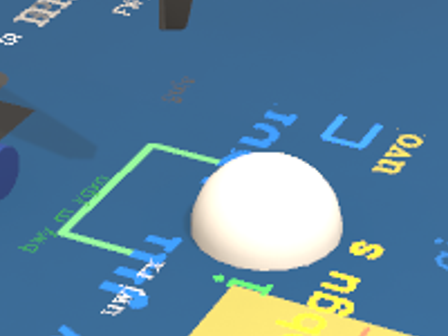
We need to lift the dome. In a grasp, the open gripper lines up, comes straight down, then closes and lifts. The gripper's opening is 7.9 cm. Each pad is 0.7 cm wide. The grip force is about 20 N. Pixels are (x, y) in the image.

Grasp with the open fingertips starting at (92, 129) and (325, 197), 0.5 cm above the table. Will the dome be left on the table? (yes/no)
yes
